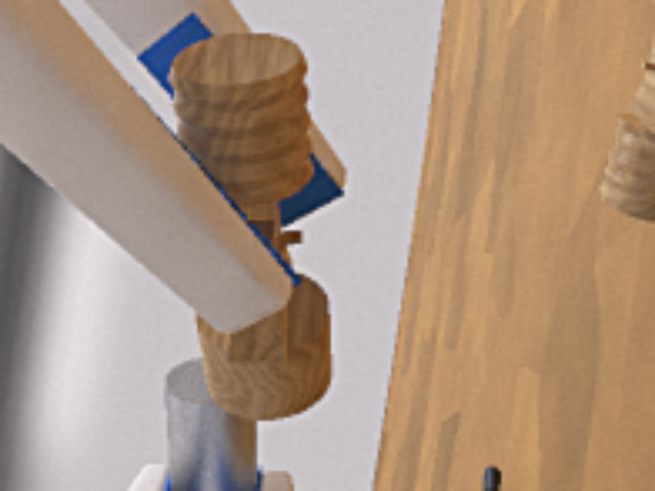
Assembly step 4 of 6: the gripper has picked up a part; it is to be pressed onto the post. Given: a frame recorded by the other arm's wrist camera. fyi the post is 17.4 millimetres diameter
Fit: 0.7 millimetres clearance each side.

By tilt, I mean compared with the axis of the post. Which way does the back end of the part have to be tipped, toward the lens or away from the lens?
Away from the lens

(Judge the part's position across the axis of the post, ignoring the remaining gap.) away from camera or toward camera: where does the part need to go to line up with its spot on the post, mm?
away from camera, 4.6 mm

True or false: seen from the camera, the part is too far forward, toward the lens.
True

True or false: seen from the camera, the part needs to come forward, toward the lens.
False

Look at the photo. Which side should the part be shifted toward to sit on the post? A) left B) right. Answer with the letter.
A

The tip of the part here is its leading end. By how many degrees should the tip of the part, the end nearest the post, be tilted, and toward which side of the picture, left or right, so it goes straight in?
5.4° to the left

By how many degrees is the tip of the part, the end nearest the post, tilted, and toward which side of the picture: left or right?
5.4° to the right

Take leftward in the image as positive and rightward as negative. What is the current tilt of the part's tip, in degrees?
-5.4°
